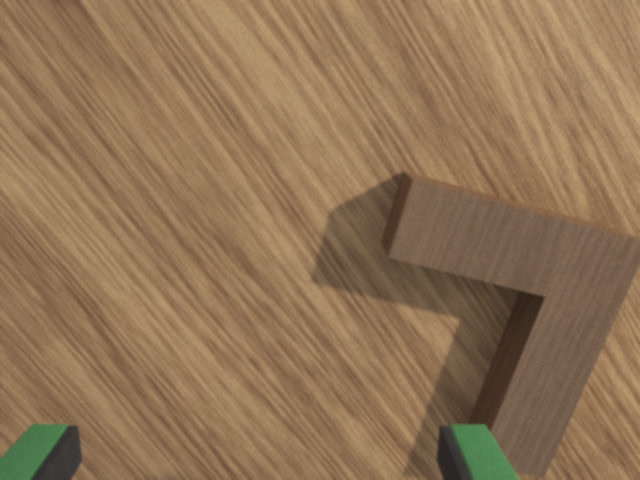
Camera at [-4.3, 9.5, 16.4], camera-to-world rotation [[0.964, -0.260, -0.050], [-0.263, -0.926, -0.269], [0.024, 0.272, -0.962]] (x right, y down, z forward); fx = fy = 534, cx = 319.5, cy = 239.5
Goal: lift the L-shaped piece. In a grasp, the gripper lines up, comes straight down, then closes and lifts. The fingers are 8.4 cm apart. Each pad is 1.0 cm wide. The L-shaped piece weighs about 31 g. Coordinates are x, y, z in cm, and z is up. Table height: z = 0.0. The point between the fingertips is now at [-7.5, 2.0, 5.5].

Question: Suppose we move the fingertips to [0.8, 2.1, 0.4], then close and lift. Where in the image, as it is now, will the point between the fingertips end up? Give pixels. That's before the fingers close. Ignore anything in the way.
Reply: [521, 277]

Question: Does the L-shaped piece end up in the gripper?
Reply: Yes

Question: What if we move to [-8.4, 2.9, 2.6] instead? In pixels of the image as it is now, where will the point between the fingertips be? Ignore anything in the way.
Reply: [228, 357]

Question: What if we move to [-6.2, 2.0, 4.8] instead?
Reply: [312, 410]

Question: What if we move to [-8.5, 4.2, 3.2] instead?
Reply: [207, 331]

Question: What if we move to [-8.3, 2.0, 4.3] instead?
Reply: [233, 420]
